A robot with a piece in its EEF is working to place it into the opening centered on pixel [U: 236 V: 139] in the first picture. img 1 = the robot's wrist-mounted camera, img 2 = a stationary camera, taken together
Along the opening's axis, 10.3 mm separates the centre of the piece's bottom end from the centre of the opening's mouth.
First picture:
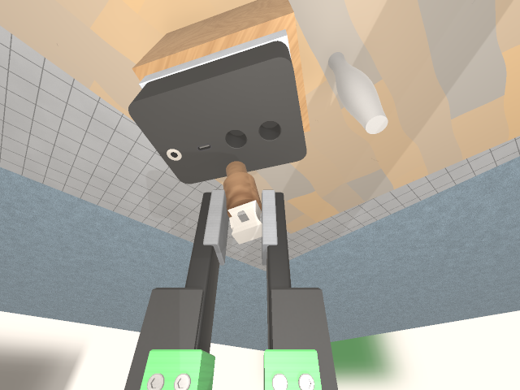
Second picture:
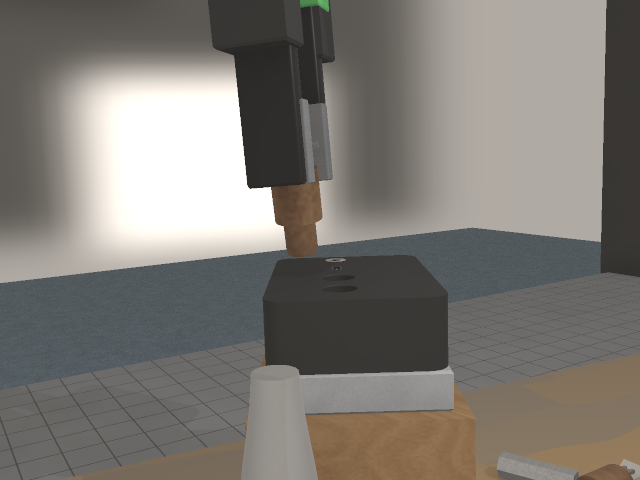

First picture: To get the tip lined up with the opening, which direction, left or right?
left

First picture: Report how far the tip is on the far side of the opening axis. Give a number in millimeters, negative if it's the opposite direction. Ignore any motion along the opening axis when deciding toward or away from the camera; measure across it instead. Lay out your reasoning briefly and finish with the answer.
The first picture: tip at (235, 168), opening at (236, 139)
The second picture: tip at (302, 251), opening at (338, 277)
Let g be the gap along the axis, d the offset away from the first picture's camera, and s the offset to the right in the first picture
s ≈ 1.9 mm
In the first picture it looks 18.0 mm out along the axis: 0.57 g + 0.82 d - 0.01 s = 18.0
In the second picture it looks 11.0 mm out along the axis: 0.98 g + 0.08 d - 0.17 s = 11.0
Solving: g = 10.3 mm, d = 14.8 mm
Answer: 14.8

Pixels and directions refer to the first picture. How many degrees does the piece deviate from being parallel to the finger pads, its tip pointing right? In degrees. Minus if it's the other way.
-12

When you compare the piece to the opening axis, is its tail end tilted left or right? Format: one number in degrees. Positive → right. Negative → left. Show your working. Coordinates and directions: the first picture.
Tip at (235, 168)
50 mm back along its center line: (250, 234)
If it were straight, that would be at (228, 236)
The difference has a component of 21.2 px right
At about 2.01 px/mm, that's 21.2 / 2.01 = 10.5 mm
Its tail end leans asin(10.5 / 50) = 12° that way, so its tip points left
Answer: 12
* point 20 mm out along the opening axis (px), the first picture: (233, 160)
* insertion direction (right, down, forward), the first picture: [0.00, -0.74, 0.67]
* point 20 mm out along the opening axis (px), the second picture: (336, 228)
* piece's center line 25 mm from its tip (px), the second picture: (295, 193)
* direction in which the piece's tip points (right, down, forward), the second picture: [0.10, 0.94, 0.32]
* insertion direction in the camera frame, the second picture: [0.03, 0.99, 0.13]
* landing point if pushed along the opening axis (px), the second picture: (303, 276)
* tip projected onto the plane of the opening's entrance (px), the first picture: (236, 158)

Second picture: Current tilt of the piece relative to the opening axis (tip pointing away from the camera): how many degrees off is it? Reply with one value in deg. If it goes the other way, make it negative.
12
